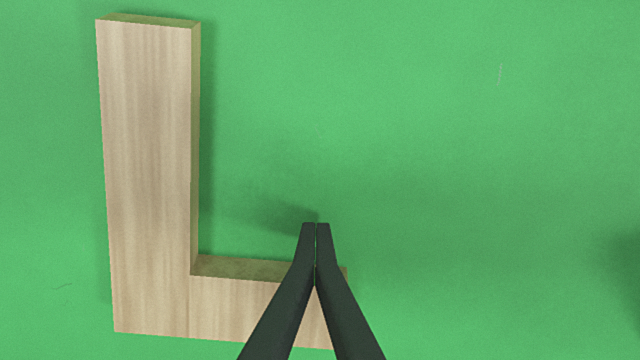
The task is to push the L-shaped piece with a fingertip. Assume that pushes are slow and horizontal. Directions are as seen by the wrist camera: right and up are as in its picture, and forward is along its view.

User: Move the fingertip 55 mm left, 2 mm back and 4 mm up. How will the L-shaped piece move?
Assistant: It slides along with almost no turn.

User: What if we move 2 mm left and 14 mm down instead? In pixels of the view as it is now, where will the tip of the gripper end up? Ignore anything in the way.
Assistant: (308, 281)

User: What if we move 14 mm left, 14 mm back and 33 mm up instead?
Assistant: (266, 126)

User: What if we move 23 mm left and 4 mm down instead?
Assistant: (240, 248)

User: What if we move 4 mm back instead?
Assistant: (315, 236)
